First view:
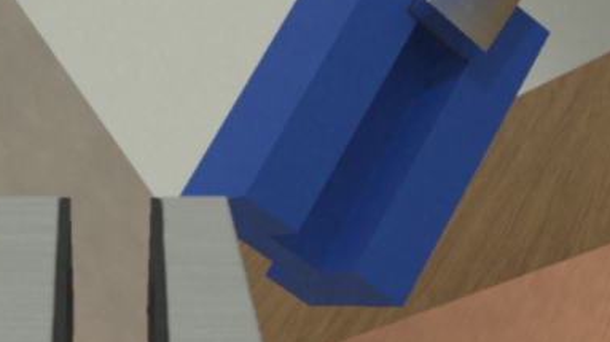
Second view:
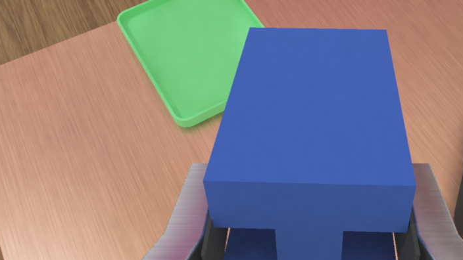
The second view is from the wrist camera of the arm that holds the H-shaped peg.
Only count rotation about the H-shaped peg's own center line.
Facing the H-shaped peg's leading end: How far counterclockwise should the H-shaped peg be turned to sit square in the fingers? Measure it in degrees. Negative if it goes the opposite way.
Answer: -0.1
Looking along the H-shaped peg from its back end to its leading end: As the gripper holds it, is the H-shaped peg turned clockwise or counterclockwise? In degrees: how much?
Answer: Clockwise, 0.1 deg
